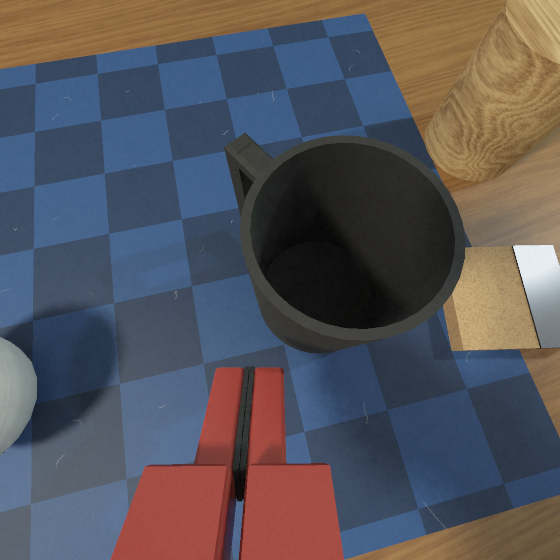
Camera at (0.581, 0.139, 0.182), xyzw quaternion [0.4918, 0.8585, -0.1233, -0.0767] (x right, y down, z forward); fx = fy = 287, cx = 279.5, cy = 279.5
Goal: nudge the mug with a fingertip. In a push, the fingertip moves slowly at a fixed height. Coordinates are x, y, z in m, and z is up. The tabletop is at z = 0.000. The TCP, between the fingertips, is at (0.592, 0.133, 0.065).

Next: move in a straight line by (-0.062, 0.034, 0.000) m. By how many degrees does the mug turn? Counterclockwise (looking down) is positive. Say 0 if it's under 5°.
49
